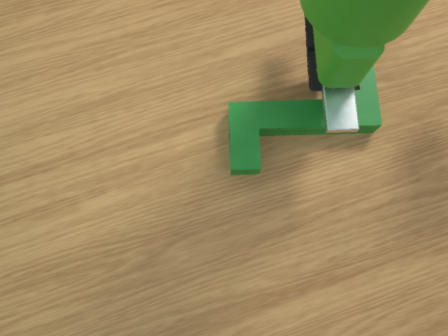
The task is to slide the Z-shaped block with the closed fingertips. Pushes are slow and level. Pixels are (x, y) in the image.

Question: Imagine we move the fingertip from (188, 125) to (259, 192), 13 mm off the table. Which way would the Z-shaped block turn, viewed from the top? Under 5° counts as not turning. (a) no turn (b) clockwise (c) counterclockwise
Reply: c
